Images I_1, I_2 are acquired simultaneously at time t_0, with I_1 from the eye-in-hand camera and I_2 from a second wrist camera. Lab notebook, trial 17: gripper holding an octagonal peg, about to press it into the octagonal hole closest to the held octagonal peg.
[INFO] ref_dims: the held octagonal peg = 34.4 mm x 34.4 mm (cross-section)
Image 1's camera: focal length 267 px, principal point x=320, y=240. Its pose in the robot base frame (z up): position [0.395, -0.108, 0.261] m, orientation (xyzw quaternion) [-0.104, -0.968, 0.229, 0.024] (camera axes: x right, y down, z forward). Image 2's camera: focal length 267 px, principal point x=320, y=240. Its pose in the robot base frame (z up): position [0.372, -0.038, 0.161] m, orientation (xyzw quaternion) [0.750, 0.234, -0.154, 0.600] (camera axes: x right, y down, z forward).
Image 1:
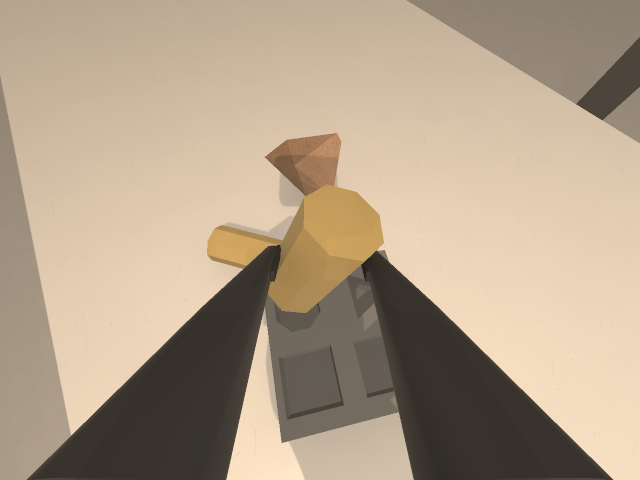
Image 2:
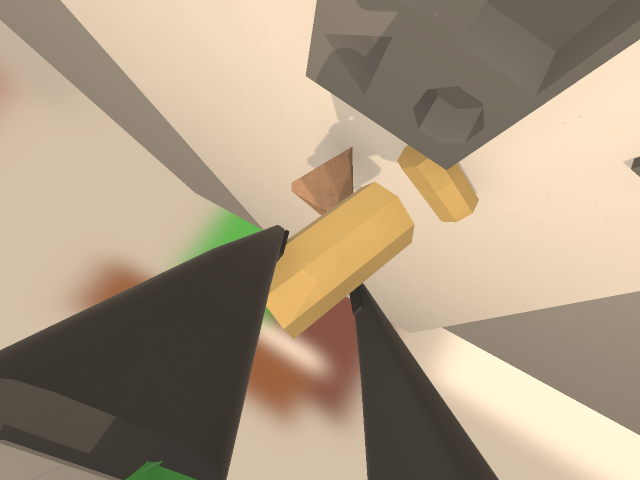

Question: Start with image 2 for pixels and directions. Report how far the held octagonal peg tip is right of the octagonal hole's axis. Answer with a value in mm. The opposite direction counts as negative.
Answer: -3.3
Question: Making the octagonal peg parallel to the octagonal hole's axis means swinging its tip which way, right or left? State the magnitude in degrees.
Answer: 21 degrees left
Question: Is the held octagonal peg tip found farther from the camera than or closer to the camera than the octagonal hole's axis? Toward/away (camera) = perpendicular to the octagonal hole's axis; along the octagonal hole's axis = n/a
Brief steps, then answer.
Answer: Image 2: tip at x=385, y=214, octagonal hole at x=447, y=117
Image 1: tip at x=295, y=284, octagonal hole at x=297, y=307
Let g be the gap along the axis, d the offset away from image 2's camera, and s the offset to the right in image 2
s ≈ -3.3 mm
In image 2 it looks 47.6 mm out along the axis: 0.7 g + 0.71 d + 0.01 s = 47.6
In image 1 it looks 13.4 mm out along the axis: 0.23 g + 0.97 d - 0.08 s = 13.4
Solving: g = 71.5 mm, d = -3.4 mm
Answer: closer
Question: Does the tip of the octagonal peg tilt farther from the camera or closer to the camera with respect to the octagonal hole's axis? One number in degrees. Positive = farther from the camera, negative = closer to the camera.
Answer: 5
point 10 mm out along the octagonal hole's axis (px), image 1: x=296, y=304
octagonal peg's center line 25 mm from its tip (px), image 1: x=308, y=267
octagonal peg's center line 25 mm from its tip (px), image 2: x=347, y=243
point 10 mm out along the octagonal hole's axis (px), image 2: x=439, y=130
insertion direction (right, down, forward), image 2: [0.51, -0.83, 0.23]
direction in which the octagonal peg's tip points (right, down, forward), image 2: [0.78, -0.58, 0.23]
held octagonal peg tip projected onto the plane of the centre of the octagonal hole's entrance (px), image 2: x=444, y=110
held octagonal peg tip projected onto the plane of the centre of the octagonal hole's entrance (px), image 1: x=302, y=309
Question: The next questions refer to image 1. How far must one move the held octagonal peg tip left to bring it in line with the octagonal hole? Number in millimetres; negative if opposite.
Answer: 4.5
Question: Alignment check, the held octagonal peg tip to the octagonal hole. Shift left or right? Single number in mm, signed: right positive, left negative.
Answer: -4.5
